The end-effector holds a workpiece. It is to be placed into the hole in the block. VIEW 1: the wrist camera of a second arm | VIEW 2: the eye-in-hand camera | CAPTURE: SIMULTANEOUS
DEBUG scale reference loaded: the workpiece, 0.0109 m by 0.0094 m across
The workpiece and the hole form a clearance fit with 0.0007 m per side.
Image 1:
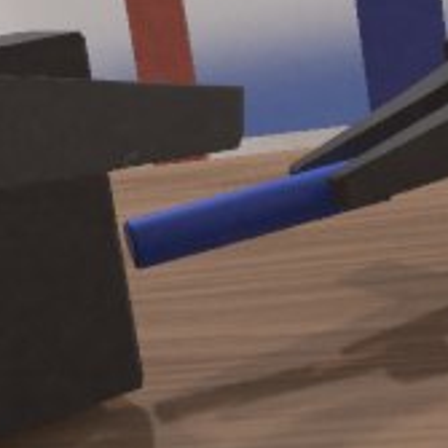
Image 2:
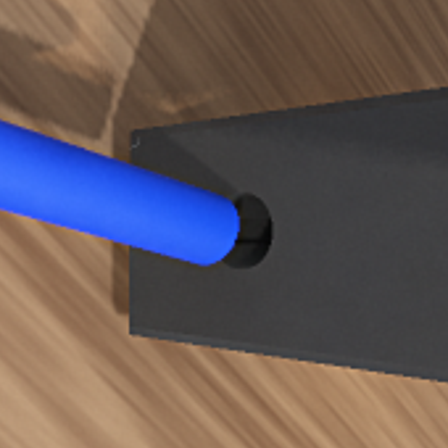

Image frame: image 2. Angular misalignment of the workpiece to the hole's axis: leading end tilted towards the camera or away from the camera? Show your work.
If it were straight, the workpiece would be seen about 43° from end-on
It's seen about 41° from end-on
Its back end leans 43 - 41 = 2° towards the camera, so its leading end points away from the camera
Final answer: away
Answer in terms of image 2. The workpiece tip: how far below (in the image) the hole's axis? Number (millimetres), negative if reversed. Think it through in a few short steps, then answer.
Leading end at (211, 230), hole at (240, 230)
Gap along the axis ≈ 7.9 mm
Pushed straight in, it lands at (252, 230)
Its miss has a component of 0.4 px up in the image
Scale that way ≈ 7.34 px/mm
Offset = 0.4 / 7.34 = 0.1 mm
Final answer: -0.1
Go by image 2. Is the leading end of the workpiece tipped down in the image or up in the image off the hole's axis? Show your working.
Leading end at (211, 230)
30 mm back along its center line: (36, 176)
If it were straight, that would be at (24, 229)
The difference has a component of 52.8 px up in the image
At about 8.79 px/mm, that's 52.8 / 8.79 = 6.0 mm
Its back end leans asin(6.0 / 30) = 12° that way, so its leading end points down in the image
Final answer: down
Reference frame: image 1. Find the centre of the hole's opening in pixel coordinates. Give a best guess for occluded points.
(97, 260)
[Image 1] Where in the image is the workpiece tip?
(129, 242)
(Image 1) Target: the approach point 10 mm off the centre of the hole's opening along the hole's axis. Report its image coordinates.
(139, 248)
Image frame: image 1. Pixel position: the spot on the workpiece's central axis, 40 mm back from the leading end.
(302, 194)
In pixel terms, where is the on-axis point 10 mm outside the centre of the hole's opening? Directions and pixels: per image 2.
(187, 230)
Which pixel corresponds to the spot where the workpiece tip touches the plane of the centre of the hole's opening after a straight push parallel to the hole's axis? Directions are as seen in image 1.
(95, 251)
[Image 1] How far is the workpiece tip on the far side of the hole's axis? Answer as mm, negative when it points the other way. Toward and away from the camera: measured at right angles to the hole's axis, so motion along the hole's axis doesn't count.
-0.6
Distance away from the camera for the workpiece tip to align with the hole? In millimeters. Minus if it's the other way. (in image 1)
0.6
